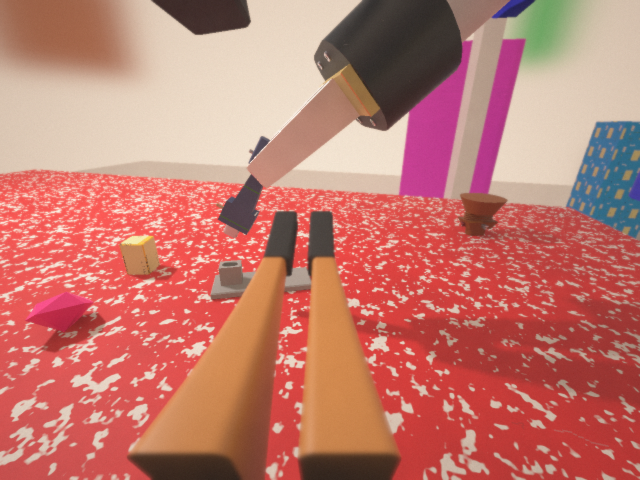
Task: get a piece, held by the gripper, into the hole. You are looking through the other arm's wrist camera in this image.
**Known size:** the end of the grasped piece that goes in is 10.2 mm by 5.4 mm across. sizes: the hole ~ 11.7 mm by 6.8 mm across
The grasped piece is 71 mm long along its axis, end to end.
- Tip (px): (229, 234)
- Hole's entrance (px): (230, 264)
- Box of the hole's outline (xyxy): [222, 261, 237, 266]
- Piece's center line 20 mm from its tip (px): (241, 211)
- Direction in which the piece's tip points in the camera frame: [-0.51, 0.79, 0.35]
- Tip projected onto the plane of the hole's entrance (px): (234, 272)
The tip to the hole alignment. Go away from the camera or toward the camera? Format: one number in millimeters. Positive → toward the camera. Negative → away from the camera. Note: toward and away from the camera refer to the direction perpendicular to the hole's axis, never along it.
-14.7
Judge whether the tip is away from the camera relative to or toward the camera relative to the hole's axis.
Toward
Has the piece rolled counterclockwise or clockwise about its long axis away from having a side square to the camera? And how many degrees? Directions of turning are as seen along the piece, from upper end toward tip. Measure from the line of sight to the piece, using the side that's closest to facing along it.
Can't tell exactly from this view: somewhere between 24° clockwise and 7° counterclockwise. A closer look or another angle would help.
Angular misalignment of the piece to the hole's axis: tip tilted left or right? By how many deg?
27° left
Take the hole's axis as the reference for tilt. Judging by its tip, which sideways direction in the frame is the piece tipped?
Left
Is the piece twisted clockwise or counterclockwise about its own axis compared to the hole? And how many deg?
Can't tell exactly from this view: somewhere between 26° clockwise and 5° counterclockwise. I'd look again from closer, or from another side.
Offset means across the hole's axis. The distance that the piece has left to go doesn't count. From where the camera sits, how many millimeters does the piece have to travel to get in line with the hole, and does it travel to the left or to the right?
2.2 mm, to the left
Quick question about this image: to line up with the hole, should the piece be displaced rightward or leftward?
It should be displaced leftward.
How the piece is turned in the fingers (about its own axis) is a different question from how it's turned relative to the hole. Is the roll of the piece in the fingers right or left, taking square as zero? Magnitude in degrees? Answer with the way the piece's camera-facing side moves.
Unclear from this view: probably between 19° left and 13° right. A closer look or another angle would help.
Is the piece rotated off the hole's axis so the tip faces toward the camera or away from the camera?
Away
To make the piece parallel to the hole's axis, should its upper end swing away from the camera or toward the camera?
Away
